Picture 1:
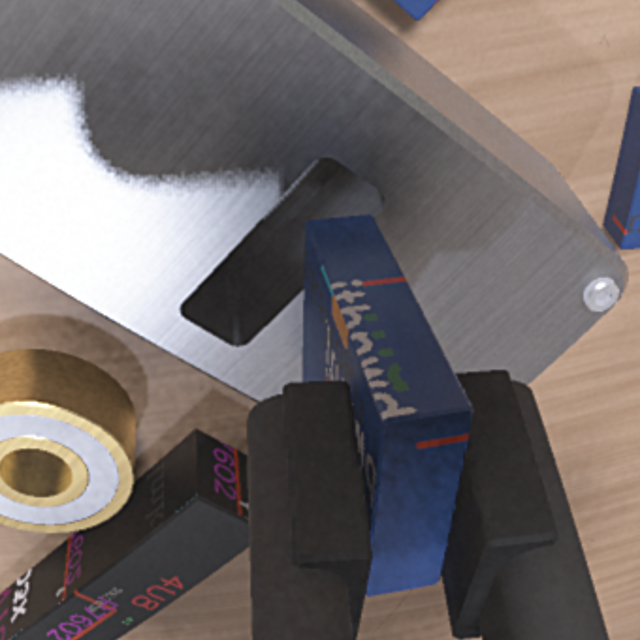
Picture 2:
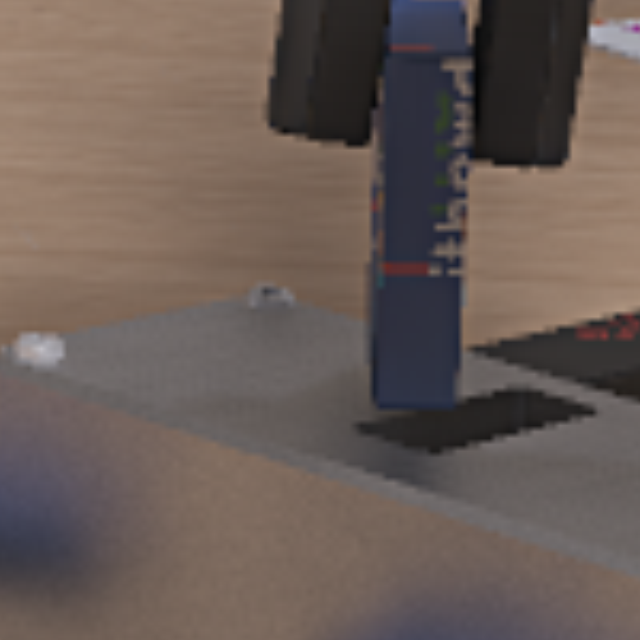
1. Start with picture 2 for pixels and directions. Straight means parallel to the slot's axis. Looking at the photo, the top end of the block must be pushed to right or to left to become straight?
right
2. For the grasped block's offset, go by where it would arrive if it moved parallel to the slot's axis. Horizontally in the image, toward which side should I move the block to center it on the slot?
The right.
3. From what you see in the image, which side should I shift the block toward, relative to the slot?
The right
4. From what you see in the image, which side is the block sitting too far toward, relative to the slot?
The left
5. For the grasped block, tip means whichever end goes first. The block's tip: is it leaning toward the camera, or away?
away
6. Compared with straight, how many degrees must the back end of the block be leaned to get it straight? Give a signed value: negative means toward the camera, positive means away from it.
+2°
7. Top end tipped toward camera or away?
toward
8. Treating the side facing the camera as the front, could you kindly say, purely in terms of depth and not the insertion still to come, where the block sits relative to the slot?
Behind it
